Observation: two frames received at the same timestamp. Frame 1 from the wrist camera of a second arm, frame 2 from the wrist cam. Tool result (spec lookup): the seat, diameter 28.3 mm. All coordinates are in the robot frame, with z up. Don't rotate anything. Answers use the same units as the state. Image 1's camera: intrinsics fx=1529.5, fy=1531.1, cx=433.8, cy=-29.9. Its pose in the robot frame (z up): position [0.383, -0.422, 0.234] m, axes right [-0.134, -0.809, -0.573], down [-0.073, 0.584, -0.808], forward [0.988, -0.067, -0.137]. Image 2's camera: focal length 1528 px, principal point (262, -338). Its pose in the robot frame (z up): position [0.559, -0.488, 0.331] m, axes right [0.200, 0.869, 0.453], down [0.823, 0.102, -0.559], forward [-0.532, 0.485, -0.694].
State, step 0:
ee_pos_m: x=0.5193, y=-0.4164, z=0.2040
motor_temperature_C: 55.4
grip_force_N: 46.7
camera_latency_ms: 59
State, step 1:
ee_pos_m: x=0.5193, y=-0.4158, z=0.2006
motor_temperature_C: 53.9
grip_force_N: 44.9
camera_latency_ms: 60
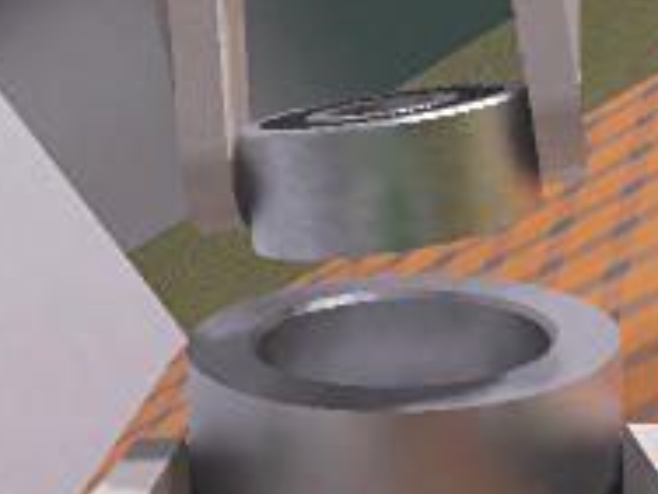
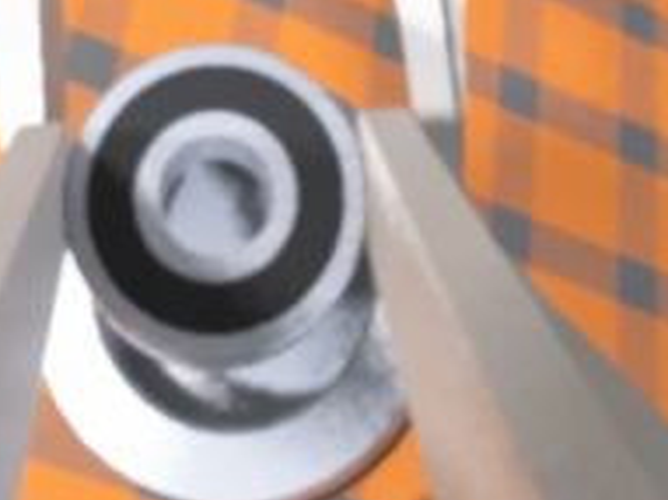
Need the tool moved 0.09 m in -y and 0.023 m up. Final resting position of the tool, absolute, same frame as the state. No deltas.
x=0.5193, y=-0.5058, z=0.2236
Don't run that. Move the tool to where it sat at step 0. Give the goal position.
x=0.5193, y=-0.4164, z=0.2040
